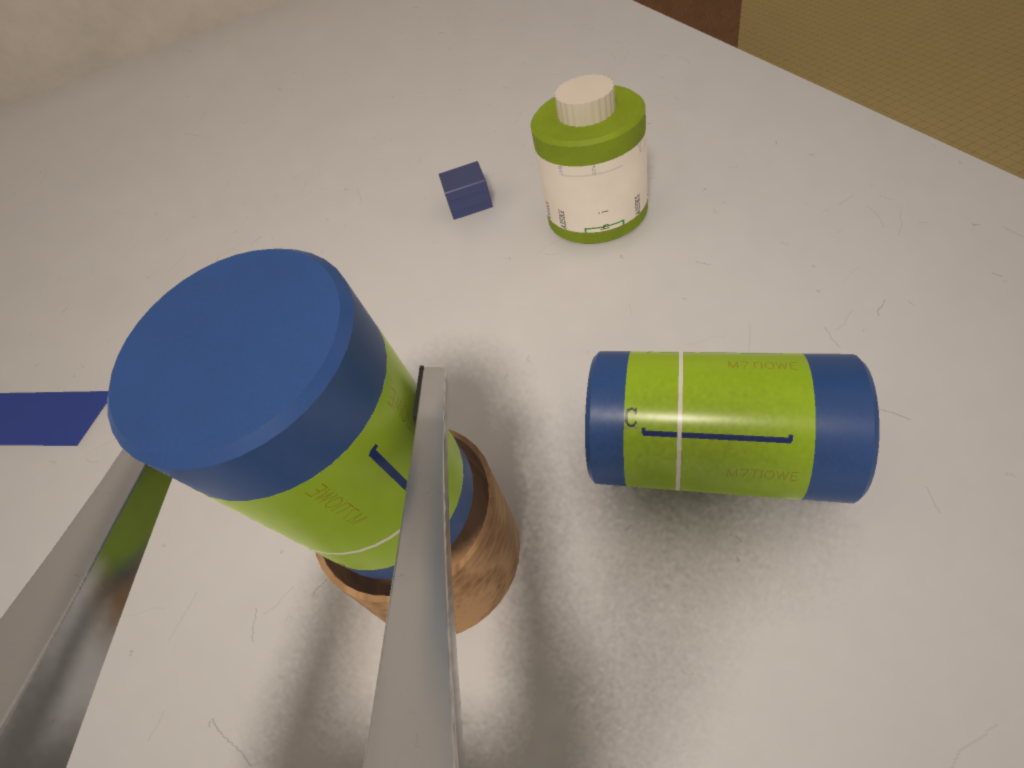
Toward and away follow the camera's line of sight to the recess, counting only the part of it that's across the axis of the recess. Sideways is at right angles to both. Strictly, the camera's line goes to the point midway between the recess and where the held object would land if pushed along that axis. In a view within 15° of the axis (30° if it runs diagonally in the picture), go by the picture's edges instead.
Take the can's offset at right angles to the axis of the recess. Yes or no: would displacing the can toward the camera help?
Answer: No
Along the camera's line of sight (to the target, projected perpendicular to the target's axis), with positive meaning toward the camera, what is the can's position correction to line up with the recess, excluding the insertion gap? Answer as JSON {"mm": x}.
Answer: {"mm": -3.2}
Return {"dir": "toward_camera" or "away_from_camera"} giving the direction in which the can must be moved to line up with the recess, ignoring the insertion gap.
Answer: {"dir": "away_from_camera"}
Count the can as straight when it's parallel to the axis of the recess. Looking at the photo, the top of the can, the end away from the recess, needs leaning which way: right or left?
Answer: right
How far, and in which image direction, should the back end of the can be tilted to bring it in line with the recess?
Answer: 4.5° to the right
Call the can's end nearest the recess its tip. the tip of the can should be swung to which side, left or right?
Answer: left
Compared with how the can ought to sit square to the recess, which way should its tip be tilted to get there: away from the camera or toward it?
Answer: Toward it
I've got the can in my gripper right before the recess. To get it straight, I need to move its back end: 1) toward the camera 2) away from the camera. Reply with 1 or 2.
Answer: 2
